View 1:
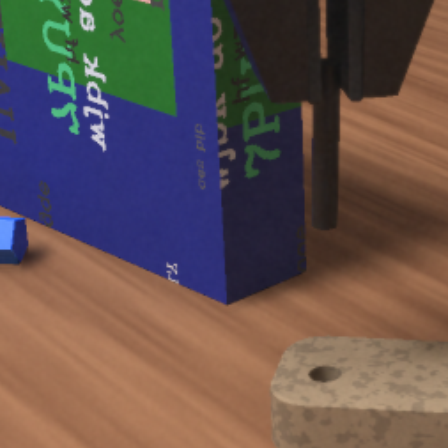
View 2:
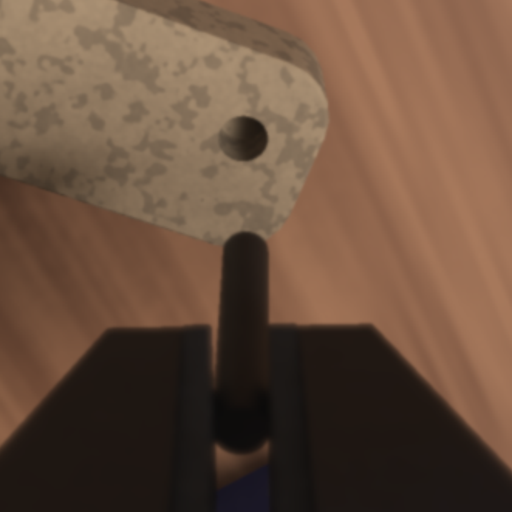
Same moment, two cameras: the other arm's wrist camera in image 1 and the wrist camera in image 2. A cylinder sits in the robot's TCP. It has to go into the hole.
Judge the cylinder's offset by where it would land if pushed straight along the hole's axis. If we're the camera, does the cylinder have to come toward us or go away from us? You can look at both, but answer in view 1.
away from us
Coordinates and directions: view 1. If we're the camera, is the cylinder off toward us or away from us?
toward us
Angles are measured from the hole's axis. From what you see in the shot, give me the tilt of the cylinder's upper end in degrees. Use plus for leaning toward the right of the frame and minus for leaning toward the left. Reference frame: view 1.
2°
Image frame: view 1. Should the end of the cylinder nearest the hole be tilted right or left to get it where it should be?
right
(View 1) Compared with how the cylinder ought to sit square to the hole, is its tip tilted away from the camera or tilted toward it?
Away from the camera
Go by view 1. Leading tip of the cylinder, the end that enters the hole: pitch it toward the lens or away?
Toward the lens
